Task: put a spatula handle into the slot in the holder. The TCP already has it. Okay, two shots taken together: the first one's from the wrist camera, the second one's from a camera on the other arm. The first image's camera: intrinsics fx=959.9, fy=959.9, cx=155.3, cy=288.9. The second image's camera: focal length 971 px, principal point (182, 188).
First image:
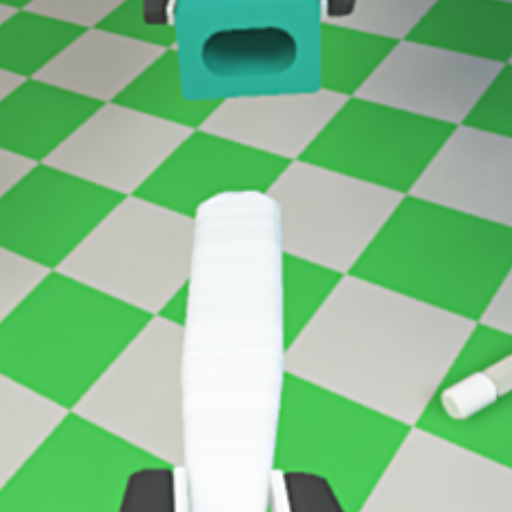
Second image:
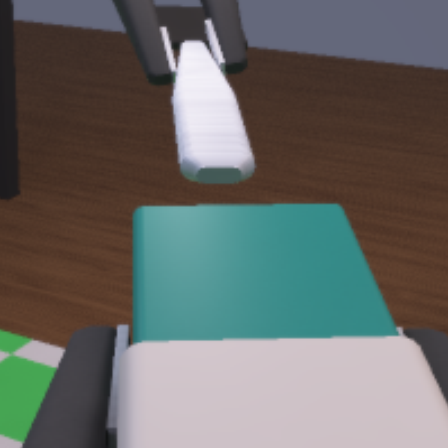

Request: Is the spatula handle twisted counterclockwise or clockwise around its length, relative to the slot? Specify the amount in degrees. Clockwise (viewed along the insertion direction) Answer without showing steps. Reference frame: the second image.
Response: 1° counterclockwise
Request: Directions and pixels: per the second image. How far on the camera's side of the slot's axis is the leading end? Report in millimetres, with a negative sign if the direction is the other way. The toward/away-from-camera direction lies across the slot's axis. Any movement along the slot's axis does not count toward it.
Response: -5.9
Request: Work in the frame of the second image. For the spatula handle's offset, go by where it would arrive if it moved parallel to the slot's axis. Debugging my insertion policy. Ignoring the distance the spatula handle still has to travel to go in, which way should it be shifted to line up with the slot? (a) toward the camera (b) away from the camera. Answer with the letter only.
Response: a
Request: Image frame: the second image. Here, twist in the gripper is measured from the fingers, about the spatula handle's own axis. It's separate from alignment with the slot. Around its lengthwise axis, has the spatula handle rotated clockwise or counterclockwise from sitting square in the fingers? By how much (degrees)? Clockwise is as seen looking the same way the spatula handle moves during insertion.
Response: 9° counterclockwise
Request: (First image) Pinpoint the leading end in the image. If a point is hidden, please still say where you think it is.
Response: (238, 200)
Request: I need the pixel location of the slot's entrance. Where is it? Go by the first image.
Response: (248, 52)
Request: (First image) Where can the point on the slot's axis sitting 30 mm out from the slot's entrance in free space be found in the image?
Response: (246, 123)
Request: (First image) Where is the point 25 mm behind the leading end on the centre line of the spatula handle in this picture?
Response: (235, 288)
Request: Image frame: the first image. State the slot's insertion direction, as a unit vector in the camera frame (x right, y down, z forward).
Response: [0.09, -0.64, 0.76]
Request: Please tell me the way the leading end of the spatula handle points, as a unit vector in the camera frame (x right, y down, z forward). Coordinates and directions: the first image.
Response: [0.09, -0.64, 0.76]
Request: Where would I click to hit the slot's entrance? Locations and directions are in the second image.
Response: (237, 269)
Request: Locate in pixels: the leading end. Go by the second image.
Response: (219, 175)
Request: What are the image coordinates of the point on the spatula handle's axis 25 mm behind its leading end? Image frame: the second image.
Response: (209, 128)
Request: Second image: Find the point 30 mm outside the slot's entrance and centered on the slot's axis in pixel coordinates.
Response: (220, 184)
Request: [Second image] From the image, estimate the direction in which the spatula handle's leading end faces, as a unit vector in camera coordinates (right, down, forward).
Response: [0.05, 0.42, -0.91]
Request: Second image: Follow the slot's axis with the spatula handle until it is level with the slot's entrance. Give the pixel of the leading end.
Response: (244, 302)
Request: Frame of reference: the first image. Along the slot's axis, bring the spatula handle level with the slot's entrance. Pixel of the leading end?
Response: (244, 77)
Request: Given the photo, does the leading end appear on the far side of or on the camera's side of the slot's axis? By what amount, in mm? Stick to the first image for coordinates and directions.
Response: 5.8 mm to the far side
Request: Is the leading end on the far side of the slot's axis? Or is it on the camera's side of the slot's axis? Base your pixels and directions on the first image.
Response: Far side
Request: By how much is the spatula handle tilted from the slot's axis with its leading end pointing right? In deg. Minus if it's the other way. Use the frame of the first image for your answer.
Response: 0
